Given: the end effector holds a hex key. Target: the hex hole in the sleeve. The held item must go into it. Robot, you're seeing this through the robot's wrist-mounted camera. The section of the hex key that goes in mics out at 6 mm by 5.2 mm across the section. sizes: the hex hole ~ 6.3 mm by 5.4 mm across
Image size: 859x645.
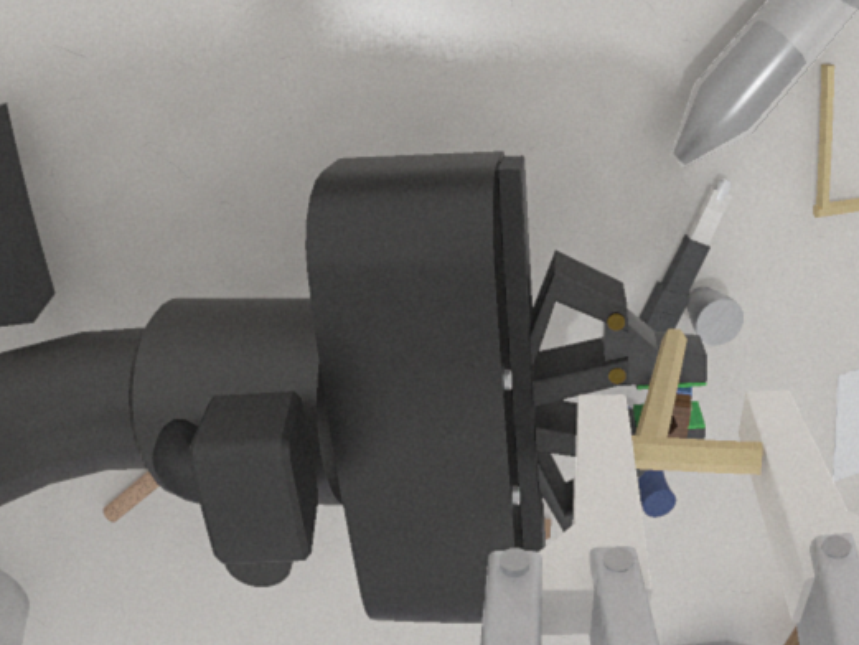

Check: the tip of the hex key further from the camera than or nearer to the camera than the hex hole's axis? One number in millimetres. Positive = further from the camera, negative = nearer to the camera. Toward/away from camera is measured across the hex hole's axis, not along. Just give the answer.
-24.2

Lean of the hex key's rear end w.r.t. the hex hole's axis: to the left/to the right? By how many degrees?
Left, 2 deg

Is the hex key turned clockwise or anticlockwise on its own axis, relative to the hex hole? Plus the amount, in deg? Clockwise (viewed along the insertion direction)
Anticlockwise, 6 deg

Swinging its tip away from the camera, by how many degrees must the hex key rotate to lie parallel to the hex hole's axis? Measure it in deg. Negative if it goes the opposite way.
-1

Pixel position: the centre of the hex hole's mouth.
(666, 424)

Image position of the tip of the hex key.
(674, 338)

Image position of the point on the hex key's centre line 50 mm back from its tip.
(652, 430)

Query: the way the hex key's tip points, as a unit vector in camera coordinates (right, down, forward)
[0.23, -0.16, 0.96]

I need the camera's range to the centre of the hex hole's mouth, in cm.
22.1 cm

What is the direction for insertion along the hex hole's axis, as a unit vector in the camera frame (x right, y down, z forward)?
[0.19, -0.18, 0.96]

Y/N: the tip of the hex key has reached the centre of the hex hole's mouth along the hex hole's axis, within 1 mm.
Yes

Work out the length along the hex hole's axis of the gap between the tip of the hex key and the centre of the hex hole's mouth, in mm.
0.2 mm

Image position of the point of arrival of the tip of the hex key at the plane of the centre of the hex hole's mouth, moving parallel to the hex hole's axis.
(674, 337)
